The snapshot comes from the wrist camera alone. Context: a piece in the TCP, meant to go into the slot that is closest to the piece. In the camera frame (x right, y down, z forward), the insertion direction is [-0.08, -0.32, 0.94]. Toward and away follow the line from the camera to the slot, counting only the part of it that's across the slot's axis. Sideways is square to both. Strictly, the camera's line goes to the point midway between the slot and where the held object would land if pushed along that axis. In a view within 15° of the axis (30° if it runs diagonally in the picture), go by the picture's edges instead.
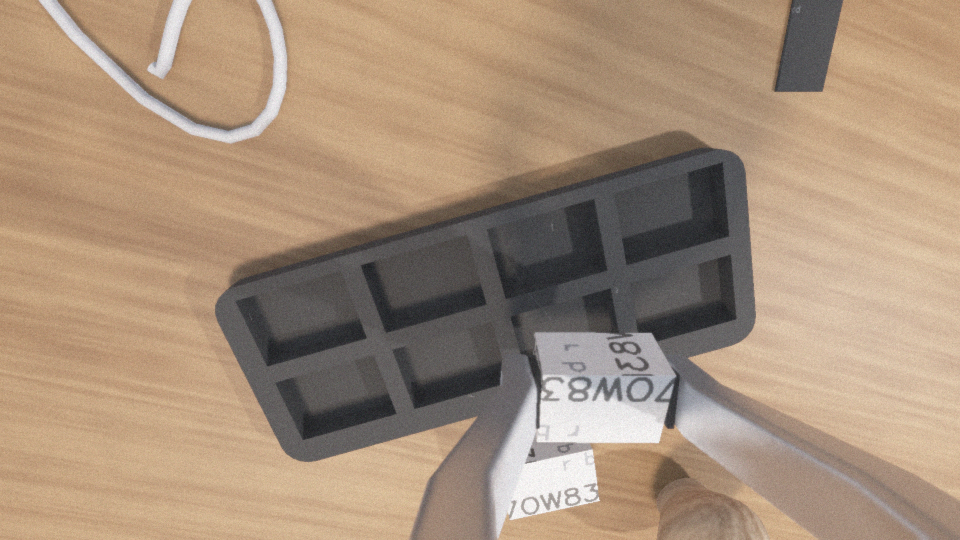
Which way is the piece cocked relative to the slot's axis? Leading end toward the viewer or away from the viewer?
toward
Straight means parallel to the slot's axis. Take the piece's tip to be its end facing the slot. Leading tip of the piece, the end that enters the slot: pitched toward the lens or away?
Toward the lens
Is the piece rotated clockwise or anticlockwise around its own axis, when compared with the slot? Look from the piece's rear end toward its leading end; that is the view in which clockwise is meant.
clockwise
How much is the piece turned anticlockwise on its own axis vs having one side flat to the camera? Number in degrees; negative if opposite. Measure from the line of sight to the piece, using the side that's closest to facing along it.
-21
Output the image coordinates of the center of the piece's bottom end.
[588, 365]
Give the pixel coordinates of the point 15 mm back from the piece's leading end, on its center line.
[597, 393]
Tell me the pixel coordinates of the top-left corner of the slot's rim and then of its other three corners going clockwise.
[510, 316], [610, 288], [622, 351], [526, 377]
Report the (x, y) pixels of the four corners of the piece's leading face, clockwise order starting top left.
[534, 332], [651, 332], [637, 395], [530, 394]
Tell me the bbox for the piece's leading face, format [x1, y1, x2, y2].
[530, 332, 651, 395]
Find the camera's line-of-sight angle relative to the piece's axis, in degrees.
40
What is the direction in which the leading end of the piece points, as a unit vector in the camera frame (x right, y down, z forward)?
[0.00, -0.46, 0.89]
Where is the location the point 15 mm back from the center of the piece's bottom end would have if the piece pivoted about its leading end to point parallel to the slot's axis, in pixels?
[601, 387]
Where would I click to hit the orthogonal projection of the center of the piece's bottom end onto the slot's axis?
[585, 363]
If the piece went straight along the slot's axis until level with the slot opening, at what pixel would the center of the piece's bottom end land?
[570, 335]
